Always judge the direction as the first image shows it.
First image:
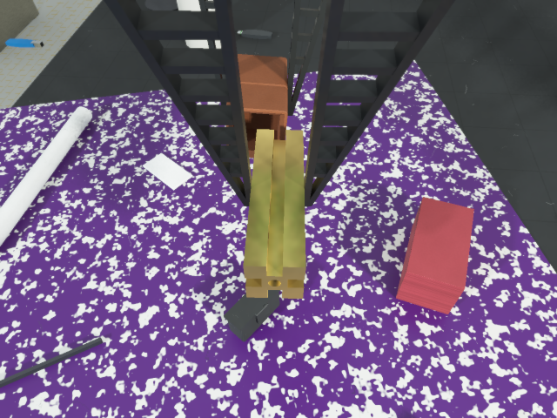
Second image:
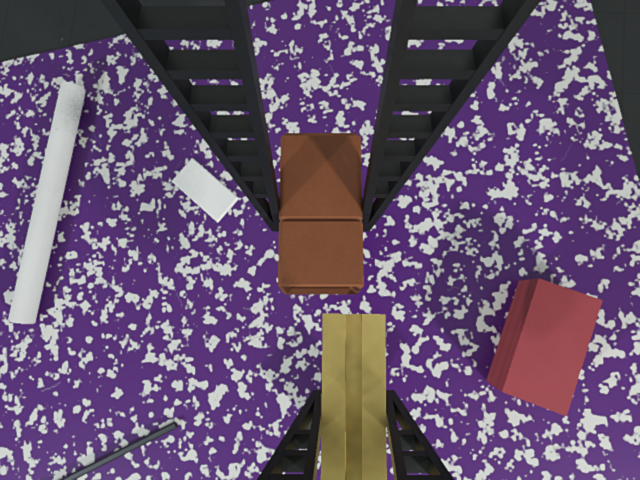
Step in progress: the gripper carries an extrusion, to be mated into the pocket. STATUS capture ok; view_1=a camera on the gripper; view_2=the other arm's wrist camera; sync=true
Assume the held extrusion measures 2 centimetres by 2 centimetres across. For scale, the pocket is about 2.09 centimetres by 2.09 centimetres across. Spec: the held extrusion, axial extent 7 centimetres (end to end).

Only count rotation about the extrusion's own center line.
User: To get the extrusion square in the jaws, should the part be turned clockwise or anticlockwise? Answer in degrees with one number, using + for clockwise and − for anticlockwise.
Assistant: 0
